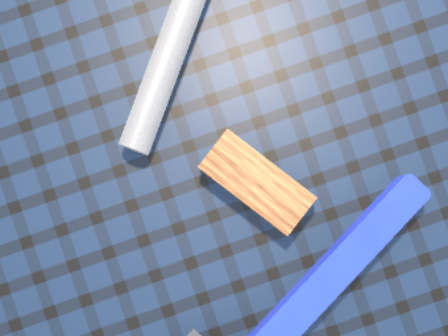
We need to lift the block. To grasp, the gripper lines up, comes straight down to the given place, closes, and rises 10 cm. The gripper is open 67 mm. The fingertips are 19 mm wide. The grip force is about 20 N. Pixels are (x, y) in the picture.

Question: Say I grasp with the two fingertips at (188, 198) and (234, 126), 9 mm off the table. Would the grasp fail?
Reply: No.
